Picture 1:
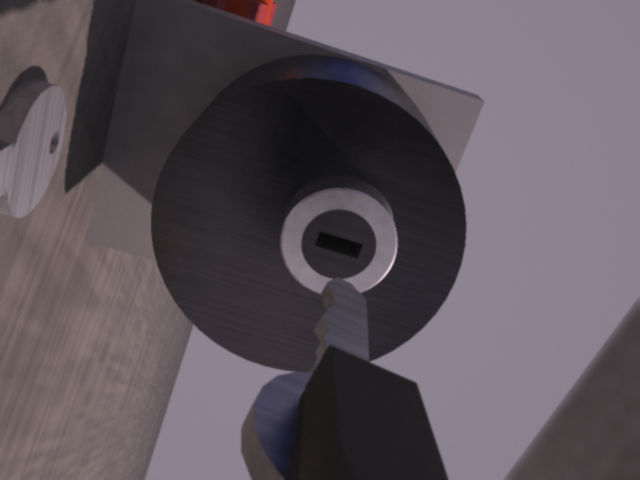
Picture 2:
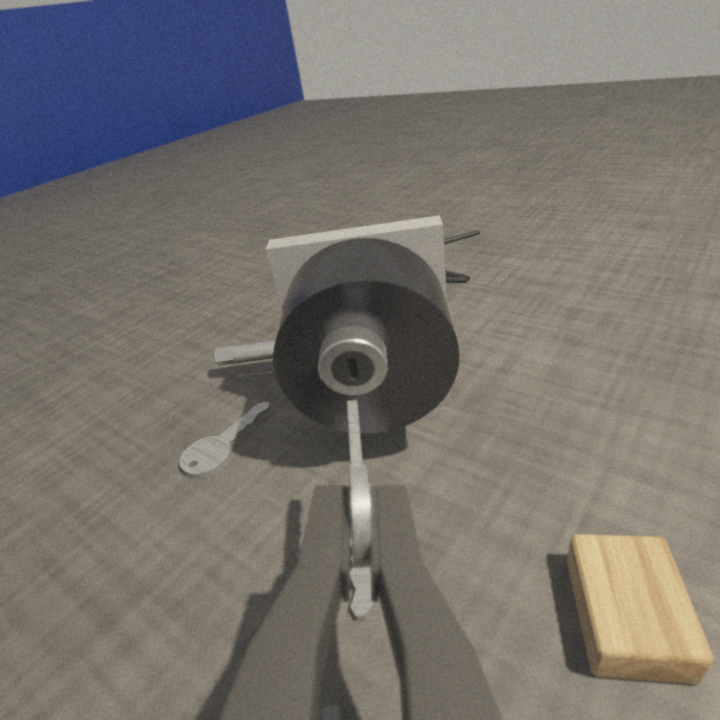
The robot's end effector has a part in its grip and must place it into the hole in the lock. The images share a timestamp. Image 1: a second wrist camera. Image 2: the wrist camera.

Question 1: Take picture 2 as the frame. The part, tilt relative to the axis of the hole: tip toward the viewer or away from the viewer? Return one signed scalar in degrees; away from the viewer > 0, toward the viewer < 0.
0.5
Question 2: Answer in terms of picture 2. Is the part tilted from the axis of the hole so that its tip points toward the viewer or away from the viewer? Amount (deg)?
0.5° away
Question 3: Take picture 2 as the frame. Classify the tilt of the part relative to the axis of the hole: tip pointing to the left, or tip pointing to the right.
Left
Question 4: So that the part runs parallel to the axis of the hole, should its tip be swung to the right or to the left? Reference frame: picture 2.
Right
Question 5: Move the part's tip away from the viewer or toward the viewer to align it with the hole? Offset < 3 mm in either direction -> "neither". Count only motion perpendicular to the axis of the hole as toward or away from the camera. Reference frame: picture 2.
neither
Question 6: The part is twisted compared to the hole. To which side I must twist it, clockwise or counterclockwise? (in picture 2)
Counterclockwise
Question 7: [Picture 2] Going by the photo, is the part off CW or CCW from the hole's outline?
It's off 8.3° CW.
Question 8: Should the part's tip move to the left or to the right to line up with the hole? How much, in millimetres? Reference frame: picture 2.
0.0 mm
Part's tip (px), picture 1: (340, 286)
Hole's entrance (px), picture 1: (338, 244)
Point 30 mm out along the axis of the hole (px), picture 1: (340, 323)
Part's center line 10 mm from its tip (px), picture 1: (339, 318)
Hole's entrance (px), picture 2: (352, 369)
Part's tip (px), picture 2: (351, 404)
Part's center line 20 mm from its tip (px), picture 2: (355, 455)
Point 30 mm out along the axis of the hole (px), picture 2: (351, 435)
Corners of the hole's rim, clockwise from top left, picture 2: (345, 358), (355, 357), (359, 379), (350, 380)
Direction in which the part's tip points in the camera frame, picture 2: [-0.06, -0.58, 0.81]
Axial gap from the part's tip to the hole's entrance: 17.6 mm
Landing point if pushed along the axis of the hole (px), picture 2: (352, 368)
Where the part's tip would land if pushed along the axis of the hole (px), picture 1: (339, 245)
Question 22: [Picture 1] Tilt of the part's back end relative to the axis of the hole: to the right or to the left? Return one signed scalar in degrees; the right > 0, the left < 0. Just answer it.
-1.2
